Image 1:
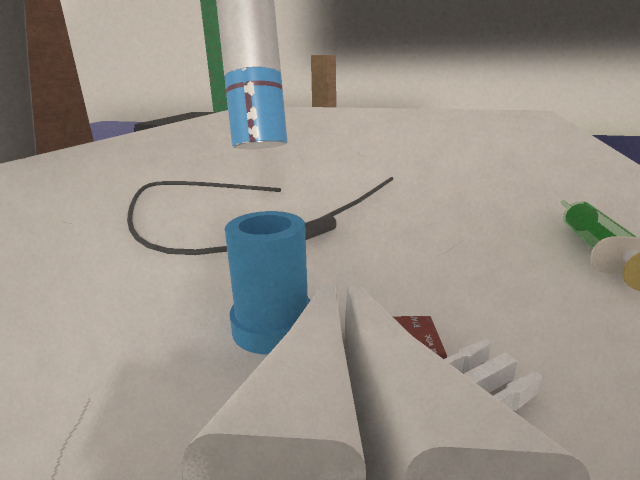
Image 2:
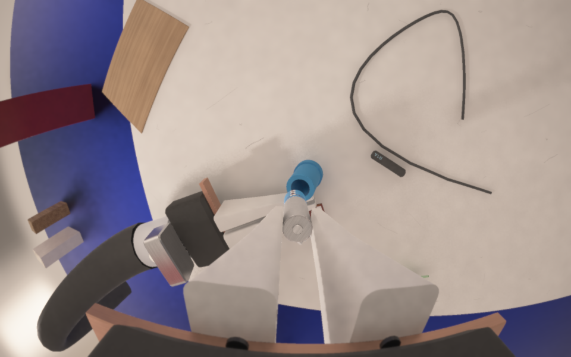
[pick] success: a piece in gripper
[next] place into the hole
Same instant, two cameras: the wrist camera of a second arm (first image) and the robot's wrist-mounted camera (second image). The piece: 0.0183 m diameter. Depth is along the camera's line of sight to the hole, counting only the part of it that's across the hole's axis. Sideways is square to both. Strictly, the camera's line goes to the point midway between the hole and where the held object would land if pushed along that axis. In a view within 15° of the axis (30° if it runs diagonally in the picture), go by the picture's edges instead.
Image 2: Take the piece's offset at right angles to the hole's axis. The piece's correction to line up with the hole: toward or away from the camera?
Away
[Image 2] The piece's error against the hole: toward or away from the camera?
Toward
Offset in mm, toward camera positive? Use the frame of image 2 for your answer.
1.2 mm
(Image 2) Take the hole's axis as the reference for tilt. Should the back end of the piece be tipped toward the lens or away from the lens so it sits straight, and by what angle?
Away from the lens, 16°
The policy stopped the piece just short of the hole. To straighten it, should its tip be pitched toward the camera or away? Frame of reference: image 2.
Its tip should be pitched toward the camera.
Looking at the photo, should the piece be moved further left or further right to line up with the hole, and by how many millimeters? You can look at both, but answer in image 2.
Further left, 1.3 mm
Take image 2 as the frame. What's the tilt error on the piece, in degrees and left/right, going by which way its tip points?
9° left
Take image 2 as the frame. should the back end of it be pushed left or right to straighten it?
left
